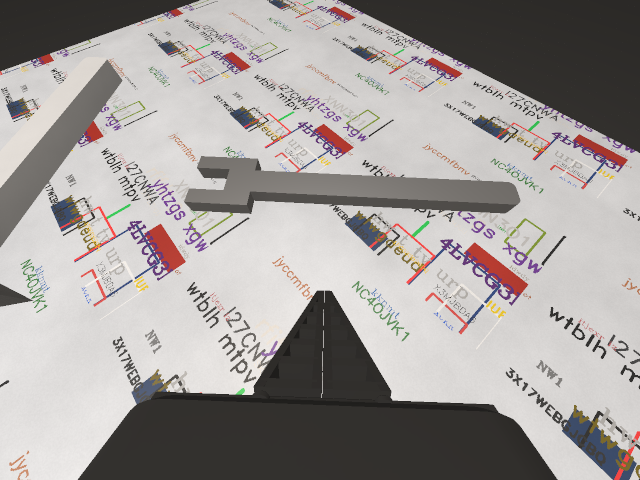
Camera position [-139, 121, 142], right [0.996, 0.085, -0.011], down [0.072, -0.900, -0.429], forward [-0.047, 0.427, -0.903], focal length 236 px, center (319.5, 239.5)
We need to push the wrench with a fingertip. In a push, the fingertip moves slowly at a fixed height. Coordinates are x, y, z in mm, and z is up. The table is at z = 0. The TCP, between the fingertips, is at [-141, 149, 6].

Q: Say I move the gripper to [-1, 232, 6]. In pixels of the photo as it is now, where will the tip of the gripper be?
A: [533, 195]

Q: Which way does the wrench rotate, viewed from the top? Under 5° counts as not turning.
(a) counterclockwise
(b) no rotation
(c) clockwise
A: b
